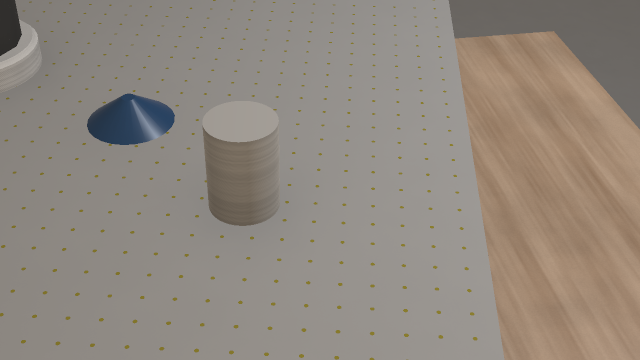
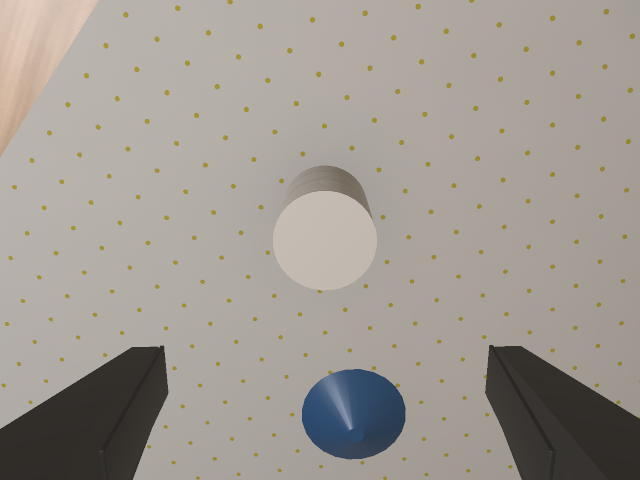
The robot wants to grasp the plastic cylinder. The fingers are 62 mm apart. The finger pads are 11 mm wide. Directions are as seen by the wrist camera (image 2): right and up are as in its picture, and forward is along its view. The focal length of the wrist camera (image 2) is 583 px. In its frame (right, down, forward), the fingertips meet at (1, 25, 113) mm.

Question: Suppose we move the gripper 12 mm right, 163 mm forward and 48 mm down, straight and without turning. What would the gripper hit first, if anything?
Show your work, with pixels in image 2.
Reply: Path of the gripper's tip: (326, 369) to (346, 393)
Height above the table: 171 mm to 28 mm
Nothing is in the way.
Answer: Nothing

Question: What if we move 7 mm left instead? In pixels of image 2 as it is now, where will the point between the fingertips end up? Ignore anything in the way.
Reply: (290, 368)

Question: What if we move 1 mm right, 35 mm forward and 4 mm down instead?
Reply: (329, 354)
